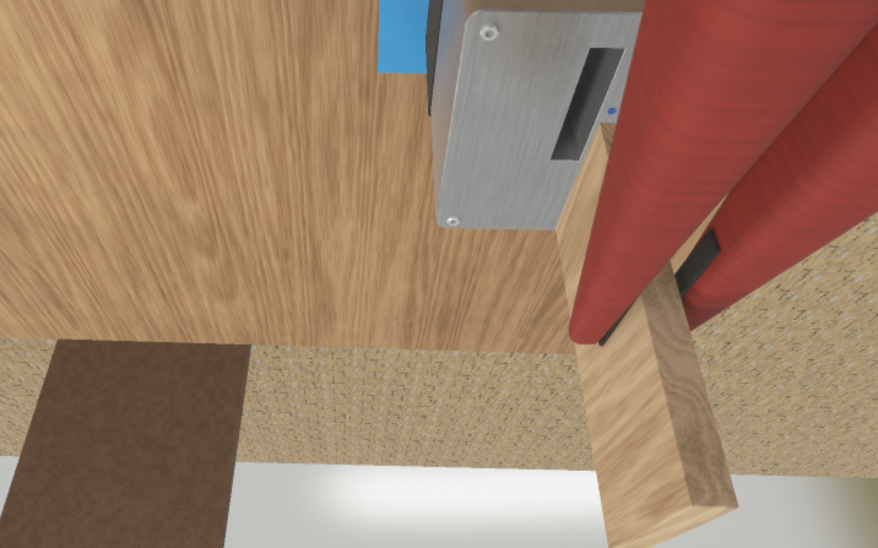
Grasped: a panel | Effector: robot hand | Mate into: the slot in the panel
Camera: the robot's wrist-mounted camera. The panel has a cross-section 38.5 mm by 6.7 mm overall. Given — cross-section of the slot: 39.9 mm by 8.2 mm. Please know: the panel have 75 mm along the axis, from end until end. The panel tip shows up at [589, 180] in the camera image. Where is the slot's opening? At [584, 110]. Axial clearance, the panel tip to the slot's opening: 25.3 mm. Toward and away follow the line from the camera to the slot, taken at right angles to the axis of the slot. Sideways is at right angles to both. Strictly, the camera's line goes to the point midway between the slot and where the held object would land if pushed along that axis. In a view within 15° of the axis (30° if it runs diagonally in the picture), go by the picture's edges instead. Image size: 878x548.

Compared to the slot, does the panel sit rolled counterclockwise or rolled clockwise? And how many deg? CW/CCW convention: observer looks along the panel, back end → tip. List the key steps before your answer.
Across its tip, its midline runs from [575, 179] to [604, 180]
Matched to the slot, that would run from [575, 179] to [604, 180]
So it's rolled about 0°
=> 0 degrees
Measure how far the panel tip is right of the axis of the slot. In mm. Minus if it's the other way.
-2.4
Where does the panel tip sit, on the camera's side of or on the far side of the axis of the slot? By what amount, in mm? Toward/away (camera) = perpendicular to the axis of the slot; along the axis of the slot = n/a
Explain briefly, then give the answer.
Tip at [589, 180], slot at [584, 110]
Gap along the axis ≈ 25.3 mm
Pushed straight in, it lands at [572, 102]
Its miss has a component of 9.9 px towards the camera
Scale that way ≈ 2.68 px/mm
Offset = 9.9 / 2.68 = 3.7 mm
=> 3.7 mm to the camera's side
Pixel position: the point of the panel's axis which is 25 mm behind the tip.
[609, 273]
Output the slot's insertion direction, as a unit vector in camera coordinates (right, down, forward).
[0.01, -0.82, 0.57]
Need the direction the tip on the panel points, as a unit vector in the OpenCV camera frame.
[0.02, -0.82, 0.57]
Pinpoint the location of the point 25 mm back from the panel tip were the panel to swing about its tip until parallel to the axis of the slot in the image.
[609, 273]
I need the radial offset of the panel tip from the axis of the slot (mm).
4.4
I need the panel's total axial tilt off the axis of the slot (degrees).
0
